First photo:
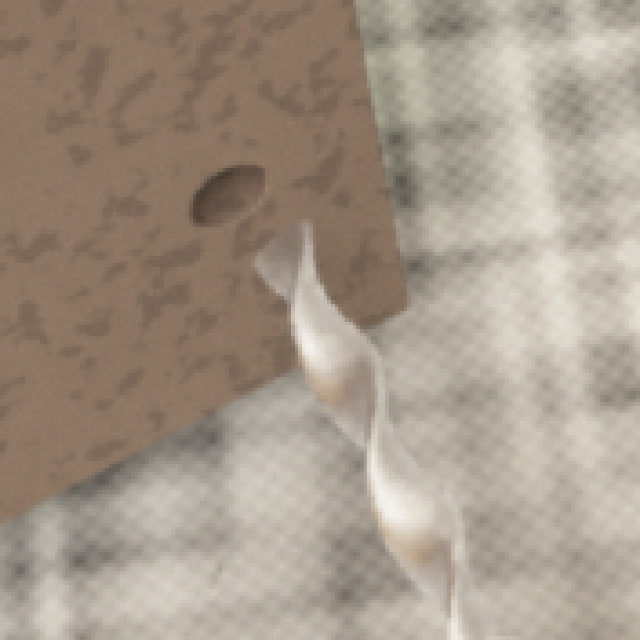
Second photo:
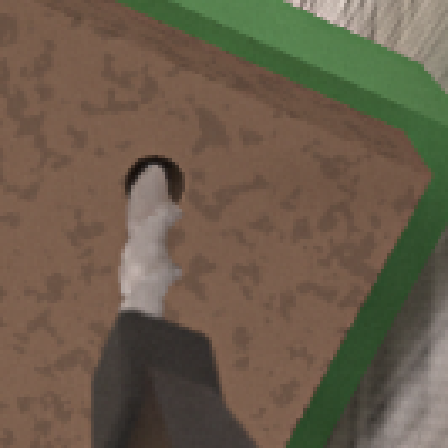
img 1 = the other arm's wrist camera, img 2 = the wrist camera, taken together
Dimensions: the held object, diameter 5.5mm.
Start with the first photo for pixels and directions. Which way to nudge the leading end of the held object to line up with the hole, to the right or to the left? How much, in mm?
Left, 1 mm
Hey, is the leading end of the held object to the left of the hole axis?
No
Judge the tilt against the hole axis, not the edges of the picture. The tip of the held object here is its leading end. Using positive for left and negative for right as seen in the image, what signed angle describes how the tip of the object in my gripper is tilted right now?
-6°
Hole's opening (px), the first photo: (229, 197)
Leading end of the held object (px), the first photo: (281, 244)
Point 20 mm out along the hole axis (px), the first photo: (356, 388)
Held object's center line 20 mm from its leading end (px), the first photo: (387, 455)
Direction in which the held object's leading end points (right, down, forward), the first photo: [-0.42, -0.72, 0.55]
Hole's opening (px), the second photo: (155, 185)
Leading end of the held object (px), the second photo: (156, 190)
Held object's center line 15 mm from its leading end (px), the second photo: (152, 249)
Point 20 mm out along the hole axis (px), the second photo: (158, 243)
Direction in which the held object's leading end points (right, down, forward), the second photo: [0.09, -0.44, 0.89]
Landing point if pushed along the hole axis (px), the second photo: (155, 173)
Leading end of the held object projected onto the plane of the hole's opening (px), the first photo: (242, 186)
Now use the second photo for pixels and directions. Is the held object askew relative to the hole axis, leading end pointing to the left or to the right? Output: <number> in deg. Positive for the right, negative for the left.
3
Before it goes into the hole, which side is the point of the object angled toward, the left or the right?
It's angled toward the right.
